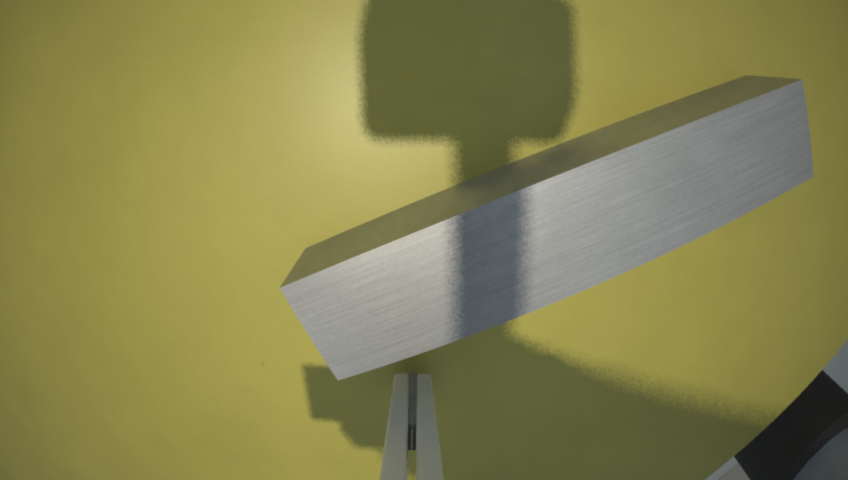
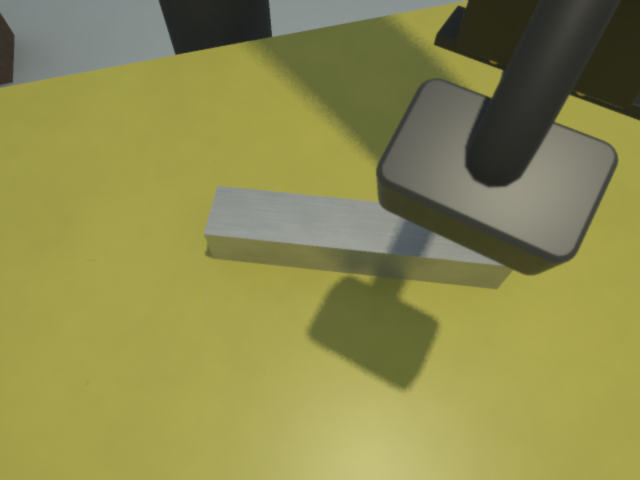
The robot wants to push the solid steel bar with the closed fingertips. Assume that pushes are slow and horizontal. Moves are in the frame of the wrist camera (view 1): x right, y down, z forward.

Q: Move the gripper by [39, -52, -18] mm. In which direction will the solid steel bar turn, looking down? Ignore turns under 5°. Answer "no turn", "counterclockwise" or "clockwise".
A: clockwise
